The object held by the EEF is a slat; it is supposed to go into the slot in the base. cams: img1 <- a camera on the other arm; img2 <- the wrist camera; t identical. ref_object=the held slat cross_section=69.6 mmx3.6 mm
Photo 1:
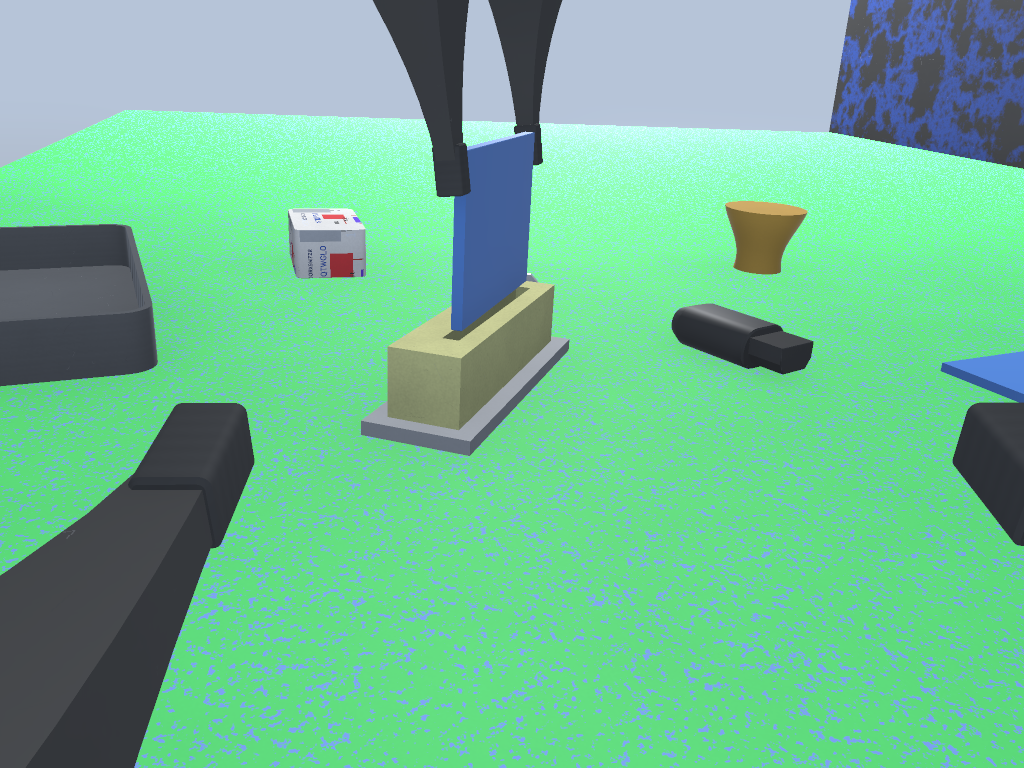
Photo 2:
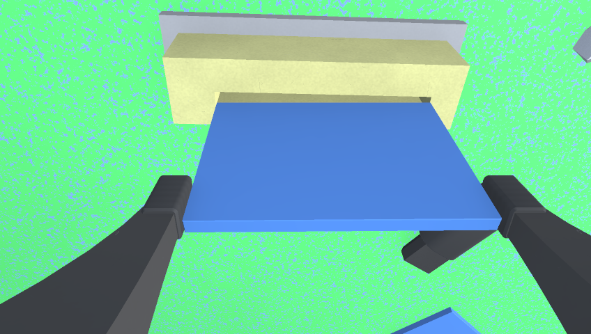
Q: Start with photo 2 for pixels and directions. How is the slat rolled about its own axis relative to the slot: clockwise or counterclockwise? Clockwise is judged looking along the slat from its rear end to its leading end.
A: counterclockwise
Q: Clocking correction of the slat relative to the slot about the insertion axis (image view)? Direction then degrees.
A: CW 2 deg
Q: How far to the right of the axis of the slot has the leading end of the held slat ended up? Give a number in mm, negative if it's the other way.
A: -0.1
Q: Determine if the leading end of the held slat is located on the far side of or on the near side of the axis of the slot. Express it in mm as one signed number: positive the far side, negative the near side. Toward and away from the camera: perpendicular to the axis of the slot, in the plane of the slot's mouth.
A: 0.5
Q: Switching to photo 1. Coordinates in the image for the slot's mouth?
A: (490, 310)
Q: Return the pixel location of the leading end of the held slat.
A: (492, 303)
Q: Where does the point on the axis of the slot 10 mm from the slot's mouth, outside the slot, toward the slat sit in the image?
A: (491, 282)
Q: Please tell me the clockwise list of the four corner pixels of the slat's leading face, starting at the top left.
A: (450, 330), (517, 280), (526, 281), (461, 331)
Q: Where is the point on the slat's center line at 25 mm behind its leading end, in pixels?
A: (495, 230)
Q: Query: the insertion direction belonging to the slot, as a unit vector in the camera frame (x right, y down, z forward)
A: [-0.05, 0.93, 0.35]
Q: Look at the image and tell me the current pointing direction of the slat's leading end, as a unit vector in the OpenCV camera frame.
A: [-0.05, 0.93, 0.35]
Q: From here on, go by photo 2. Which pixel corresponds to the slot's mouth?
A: (323, 102)
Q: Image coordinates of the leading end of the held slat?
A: (323, 107)
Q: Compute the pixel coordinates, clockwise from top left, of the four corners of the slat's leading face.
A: (216, 102), (430, 102), (428, 112), (218, 112)
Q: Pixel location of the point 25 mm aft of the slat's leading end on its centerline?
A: (330, 150)
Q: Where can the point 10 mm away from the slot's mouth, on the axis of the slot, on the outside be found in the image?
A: (325, 117)
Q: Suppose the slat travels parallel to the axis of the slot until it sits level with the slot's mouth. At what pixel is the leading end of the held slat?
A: (323, 103)
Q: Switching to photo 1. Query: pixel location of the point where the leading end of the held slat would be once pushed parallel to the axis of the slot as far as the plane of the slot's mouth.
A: (492, 310)
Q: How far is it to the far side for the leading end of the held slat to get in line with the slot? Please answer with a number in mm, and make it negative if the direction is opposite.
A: 0.1
